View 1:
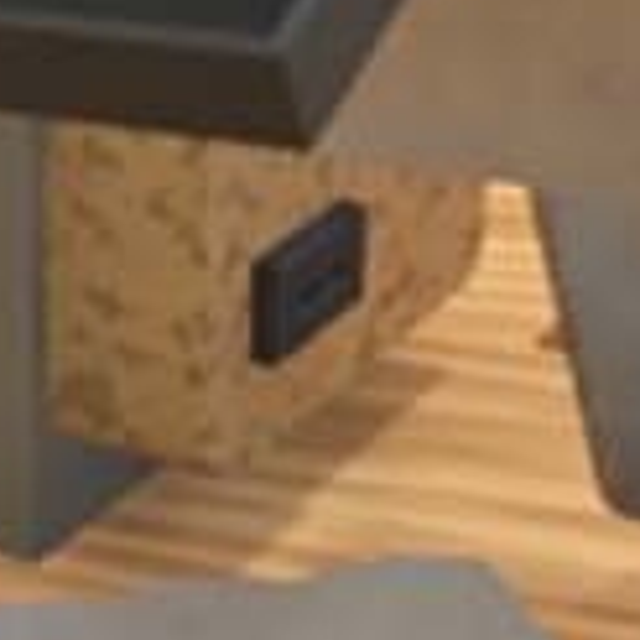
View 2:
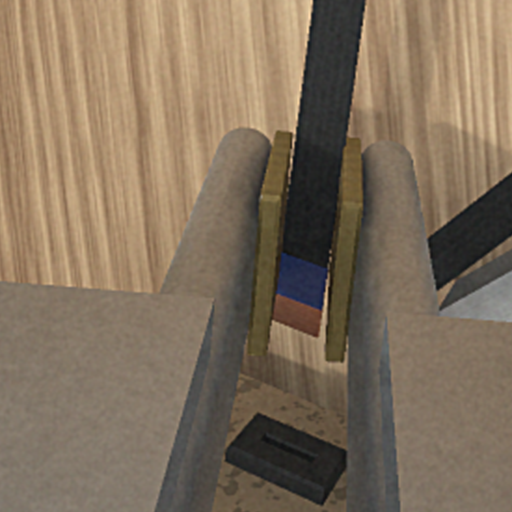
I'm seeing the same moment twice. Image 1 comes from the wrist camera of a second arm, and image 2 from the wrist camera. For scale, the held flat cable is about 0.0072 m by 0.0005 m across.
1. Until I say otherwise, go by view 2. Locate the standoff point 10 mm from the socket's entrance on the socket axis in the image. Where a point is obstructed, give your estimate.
[297, 382]

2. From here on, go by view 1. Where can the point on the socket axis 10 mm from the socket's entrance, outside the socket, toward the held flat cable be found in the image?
[446, 313]

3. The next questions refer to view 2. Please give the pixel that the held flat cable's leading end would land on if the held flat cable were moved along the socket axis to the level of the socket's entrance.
[279, 444]

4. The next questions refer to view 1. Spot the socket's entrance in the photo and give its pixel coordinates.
[324, 285]

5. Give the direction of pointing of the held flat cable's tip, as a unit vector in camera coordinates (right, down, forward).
[-0.79, -0.19, 0.58]

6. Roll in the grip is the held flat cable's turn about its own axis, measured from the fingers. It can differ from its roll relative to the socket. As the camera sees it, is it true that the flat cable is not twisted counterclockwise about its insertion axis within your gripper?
Yes

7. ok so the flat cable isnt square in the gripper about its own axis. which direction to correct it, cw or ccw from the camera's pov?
ccw

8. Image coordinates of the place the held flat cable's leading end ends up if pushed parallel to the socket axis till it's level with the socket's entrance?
[332, 277]

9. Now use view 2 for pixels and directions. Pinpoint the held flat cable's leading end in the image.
[294, 327]

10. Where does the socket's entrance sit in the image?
[288, 447]

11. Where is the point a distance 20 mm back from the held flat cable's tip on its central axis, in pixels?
[313, 189]

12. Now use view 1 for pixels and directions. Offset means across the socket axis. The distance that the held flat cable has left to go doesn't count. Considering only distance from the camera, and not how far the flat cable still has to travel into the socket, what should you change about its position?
Move it closer to the camera

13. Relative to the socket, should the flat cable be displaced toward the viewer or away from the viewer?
Toward the viewer

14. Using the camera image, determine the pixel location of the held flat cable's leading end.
[554, 327]

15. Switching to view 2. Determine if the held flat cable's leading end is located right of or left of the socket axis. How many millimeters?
1 mm left
